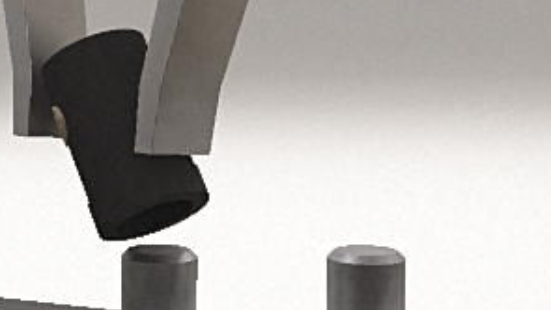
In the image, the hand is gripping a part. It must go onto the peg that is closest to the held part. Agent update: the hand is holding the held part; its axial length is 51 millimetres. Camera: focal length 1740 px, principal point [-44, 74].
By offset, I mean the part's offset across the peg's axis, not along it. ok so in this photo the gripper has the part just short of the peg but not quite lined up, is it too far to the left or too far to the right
too far to the left
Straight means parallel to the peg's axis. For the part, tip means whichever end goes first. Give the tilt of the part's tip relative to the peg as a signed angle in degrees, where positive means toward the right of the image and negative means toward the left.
+20°
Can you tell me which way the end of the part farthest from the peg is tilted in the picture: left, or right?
Left
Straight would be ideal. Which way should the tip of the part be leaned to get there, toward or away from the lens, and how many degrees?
Away from the lens, 26°
